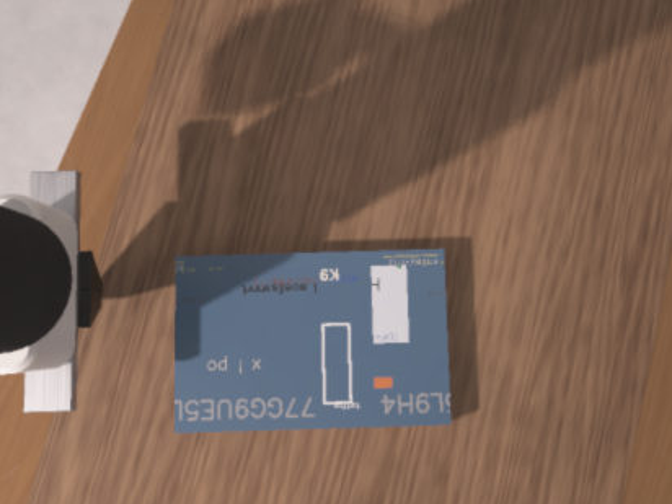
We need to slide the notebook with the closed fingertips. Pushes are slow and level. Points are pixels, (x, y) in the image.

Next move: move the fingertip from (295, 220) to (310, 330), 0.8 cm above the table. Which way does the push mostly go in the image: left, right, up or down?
down

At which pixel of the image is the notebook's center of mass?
(312, 339)

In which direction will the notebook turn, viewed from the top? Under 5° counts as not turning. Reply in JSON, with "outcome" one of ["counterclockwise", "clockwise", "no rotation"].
{"outcome": "no rotation"}
